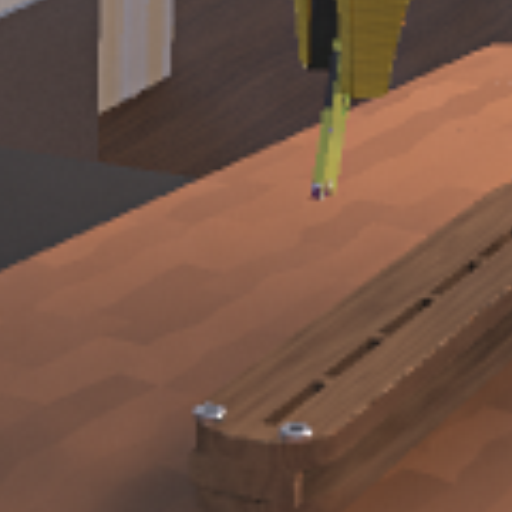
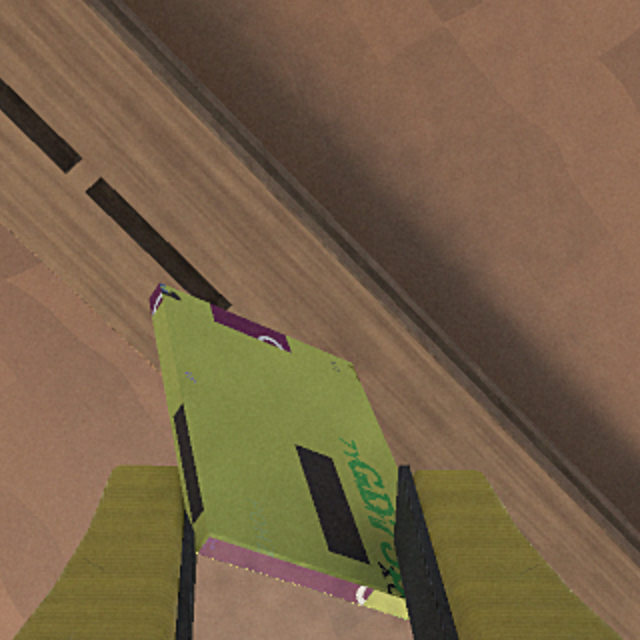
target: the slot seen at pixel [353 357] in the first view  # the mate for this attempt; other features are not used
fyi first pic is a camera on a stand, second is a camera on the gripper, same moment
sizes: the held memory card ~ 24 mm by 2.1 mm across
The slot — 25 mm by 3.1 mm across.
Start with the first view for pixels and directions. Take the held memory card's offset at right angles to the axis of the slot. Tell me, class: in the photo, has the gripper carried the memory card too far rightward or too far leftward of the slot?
It has carried it too far leftward.
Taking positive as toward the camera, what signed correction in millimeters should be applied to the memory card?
+10 mm
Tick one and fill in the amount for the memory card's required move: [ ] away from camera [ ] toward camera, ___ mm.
Toward camera, 10 mm
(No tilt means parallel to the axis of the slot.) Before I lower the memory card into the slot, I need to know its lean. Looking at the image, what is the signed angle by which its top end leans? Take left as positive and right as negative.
-6°
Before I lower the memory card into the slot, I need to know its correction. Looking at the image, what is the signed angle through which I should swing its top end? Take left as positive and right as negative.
6°
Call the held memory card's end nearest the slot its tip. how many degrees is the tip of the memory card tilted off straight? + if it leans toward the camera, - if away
+14°
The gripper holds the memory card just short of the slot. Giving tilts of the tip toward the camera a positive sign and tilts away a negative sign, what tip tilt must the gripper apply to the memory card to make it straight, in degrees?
-14°
